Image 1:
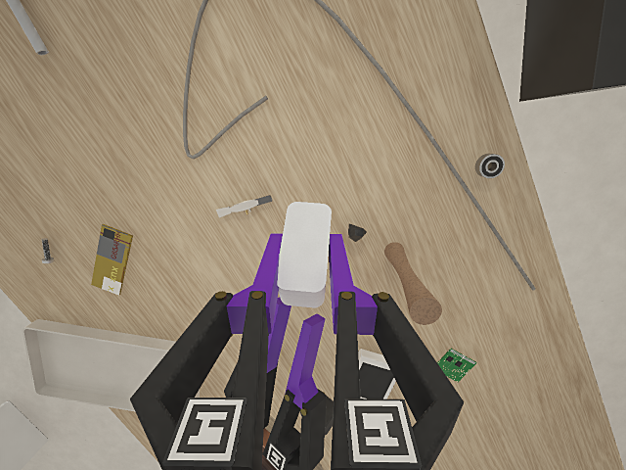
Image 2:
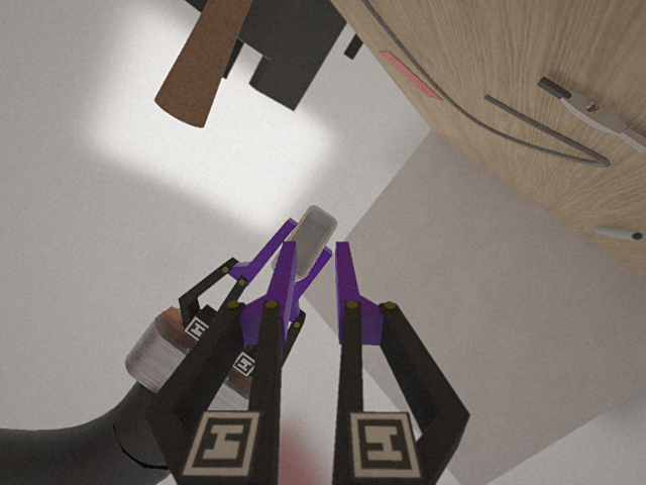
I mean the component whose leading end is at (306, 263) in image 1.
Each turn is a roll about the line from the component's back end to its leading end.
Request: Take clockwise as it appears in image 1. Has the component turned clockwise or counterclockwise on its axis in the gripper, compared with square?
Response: clockwise

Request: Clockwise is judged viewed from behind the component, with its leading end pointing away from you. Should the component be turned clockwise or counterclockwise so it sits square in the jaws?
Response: counterclockwise

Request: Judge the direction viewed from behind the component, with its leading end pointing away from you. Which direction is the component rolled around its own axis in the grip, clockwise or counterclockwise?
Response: clockwise
